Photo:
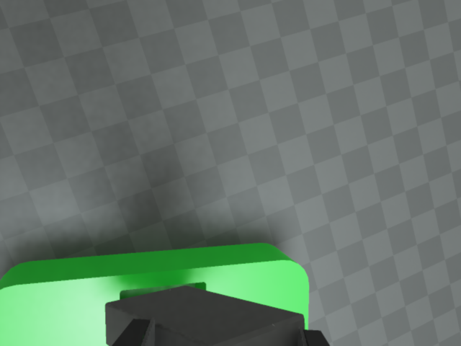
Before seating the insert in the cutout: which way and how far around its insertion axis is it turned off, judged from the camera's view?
clockwise 2°

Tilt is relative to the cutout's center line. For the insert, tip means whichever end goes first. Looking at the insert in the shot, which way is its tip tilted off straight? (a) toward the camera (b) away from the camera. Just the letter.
b

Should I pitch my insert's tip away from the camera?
No.

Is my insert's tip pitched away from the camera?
Yes.

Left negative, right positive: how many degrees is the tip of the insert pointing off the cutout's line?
-26°

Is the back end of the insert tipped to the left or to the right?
right

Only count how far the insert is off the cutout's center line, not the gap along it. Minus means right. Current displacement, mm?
6 mm

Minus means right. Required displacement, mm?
-6 mm

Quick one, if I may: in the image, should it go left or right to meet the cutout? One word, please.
right

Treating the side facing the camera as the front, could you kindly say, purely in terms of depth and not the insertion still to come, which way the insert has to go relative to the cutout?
Toward the back
